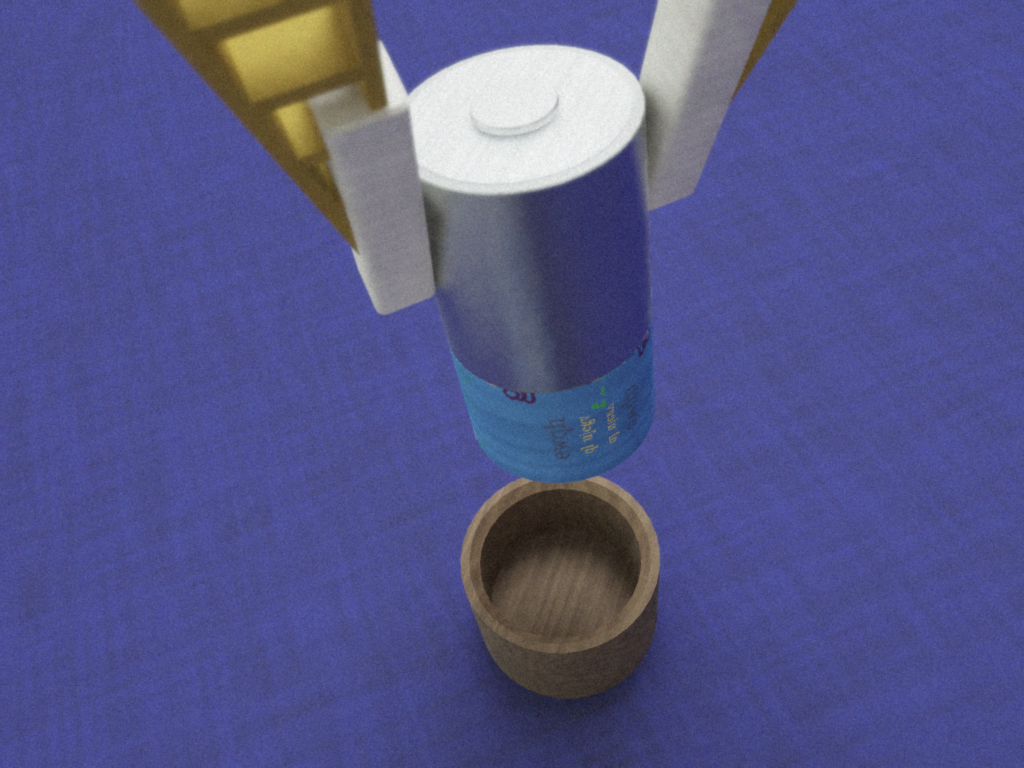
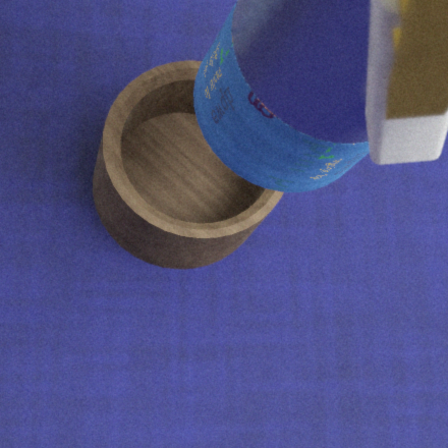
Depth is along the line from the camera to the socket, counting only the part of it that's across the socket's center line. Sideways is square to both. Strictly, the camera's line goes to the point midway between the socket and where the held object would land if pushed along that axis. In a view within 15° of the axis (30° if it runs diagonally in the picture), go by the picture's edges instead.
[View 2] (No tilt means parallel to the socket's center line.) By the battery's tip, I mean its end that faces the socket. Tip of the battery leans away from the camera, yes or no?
No
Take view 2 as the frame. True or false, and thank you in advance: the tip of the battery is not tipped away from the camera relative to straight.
True
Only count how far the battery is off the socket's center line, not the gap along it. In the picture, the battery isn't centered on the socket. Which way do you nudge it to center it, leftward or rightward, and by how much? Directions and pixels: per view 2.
Leftward, 10 mm
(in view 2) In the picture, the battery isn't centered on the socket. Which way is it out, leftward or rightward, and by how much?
Rightward, 10 mm
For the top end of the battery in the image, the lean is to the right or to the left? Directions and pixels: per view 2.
right
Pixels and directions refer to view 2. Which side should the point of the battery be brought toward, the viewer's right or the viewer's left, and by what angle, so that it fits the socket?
The viewer's right, 3°
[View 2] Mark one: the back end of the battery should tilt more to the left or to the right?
left
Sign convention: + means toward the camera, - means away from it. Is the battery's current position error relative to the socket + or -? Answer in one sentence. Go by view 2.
The error is +.
